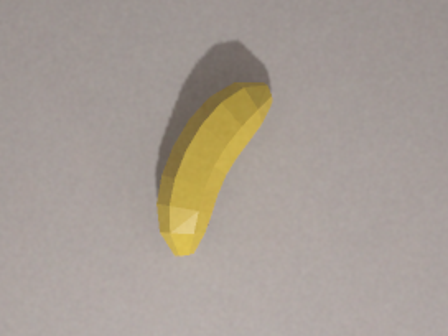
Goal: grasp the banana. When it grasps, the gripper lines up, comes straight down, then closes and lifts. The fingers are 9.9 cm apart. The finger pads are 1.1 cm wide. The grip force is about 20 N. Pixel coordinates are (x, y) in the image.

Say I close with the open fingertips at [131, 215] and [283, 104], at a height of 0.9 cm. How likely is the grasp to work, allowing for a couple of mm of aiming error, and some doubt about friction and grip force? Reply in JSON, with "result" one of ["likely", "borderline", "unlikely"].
{"result": "likely"}
